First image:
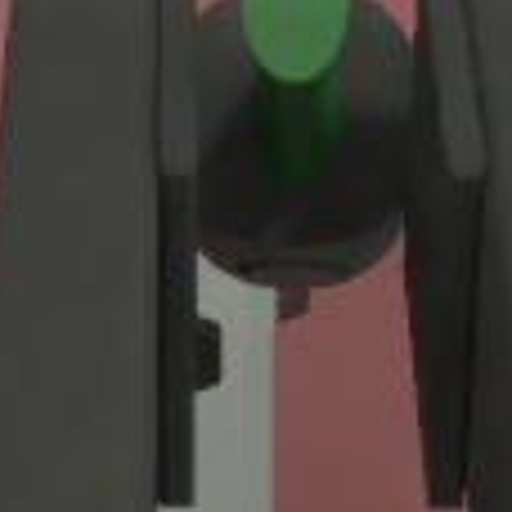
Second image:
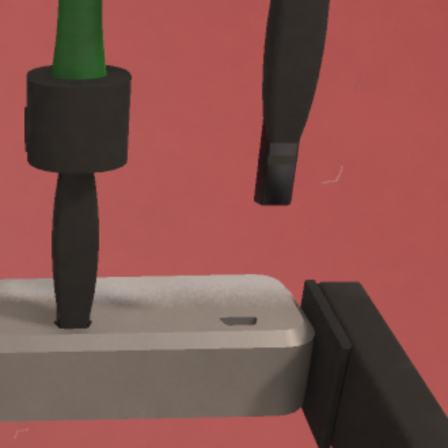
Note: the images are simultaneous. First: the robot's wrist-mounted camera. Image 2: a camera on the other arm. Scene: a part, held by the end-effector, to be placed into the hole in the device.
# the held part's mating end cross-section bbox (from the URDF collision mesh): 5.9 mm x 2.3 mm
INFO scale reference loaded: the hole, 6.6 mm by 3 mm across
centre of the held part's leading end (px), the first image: (293, 283)
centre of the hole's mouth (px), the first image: (203, 353)
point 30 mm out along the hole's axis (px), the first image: (206, 284)
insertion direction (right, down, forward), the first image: [0.02, 0.24, 0.97]
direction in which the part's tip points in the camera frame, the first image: [0.05, 0.24, 0.97]
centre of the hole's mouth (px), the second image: (239, 321)
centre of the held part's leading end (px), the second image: (274, 203)
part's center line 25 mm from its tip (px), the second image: (295, 32)
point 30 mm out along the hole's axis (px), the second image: (260, 150)
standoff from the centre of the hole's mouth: 23.7 mm
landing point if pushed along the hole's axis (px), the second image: (255, 338)
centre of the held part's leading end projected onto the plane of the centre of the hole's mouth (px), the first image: (282, 338)
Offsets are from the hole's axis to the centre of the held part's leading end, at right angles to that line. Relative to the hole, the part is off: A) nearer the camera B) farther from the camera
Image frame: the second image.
A
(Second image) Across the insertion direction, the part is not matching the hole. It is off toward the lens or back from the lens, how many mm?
Toward the lens, 5.8 mm.
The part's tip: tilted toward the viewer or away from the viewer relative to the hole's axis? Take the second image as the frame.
toward
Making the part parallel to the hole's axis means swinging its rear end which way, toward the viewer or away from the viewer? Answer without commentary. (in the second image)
toward
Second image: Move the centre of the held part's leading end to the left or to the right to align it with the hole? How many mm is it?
left, 3.1 mm
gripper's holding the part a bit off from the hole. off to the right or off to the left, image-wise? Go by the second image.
to the right
